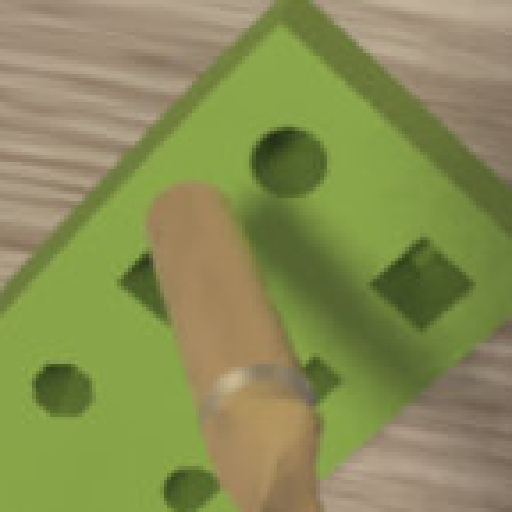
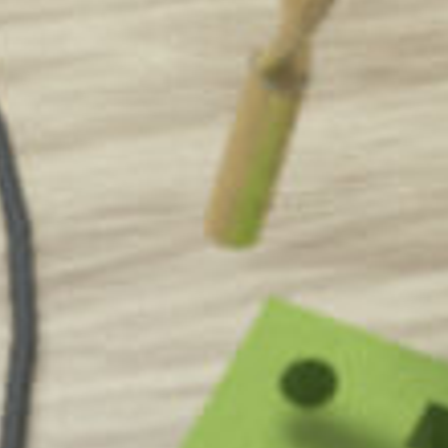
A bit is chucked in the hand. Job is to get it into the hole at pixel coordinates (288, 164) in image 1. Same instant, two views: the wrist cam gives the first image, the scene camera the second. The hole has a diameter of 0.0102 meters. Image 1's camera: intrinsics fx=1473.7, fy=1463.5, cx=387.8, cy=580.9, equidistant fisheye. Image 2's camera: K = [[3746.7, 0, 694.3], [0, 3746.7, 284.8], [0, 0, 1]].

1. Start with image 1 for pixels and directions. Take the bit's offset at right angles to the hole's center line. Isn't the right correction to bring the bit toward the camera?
No
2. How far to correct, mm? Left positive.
-9.8 mm
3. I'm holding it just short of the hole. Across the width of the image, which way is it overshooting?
To the left.
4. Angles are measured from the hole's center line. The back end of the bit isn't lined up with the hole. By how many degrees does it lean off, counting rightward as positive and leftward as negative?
+14.6°
